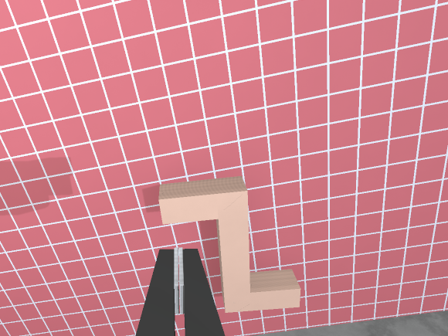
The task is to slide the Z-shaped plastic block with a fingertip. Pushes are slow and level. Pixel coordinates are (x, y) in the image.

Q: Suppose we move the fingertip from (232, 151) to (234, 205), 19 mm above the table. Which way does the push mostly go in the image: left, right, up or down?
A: down

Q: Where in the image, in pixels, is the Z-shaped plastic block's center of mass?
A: (232, 248)

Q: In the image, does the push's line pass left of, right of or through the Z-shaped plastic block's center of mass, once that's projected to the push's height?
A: Through it

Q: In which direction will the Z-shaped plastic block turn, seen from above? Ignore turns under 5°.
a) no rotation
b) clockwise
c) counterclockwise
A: a
